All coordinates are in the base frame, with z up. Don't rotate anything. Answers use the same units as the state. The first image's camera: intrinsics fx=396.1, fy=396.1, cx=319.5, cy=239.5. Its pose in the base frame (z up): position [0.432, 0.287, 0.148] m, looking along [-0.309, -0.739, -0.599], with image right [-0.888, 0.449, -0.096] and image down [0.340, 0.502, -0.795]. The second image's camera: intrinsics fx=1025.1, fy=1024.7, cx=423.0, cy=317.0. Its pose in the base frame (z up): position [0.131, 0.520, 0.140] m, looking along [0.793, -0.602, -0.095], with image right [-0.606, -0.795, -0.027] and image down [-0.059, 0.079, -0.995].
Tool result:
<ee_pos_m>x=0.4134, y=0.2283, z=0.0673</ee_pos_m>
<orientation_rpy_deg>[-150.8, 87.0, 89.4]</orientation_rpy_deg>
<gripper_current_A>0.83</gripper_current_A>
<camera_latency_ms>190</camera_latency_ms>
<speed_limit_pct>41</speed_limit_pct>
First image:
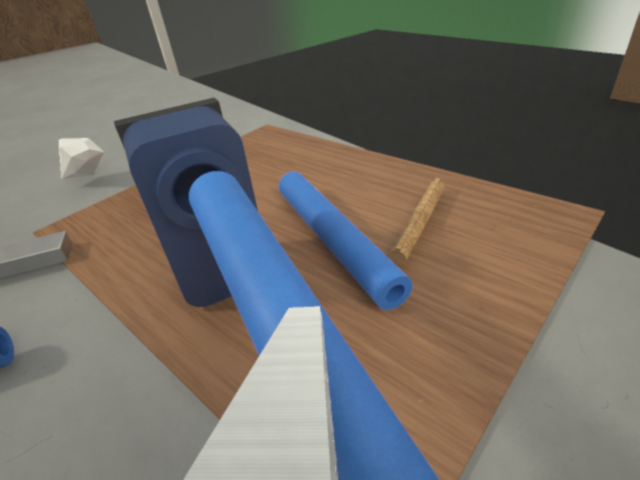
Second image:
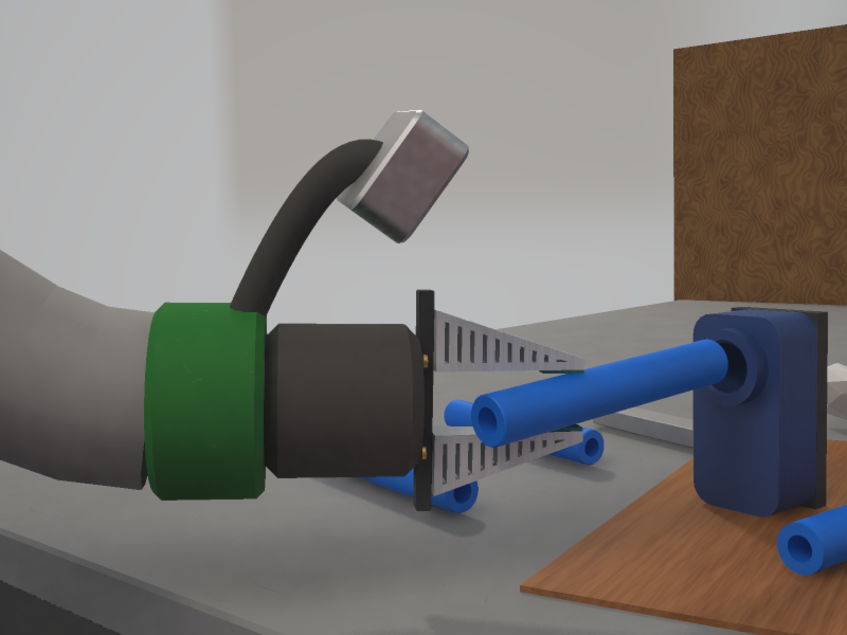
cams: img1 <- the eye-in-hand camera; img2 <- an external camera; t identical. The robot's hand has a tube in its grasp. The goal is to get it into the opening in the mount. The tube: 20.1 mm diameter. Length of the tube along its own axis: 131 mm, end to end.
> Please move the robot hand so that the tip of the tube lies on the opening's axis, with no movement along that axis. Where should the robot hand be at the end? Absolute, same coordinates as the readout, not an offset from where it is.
x=0.4163, y=0.2283, z=0.0626

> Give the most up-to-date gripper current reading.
0.83 A
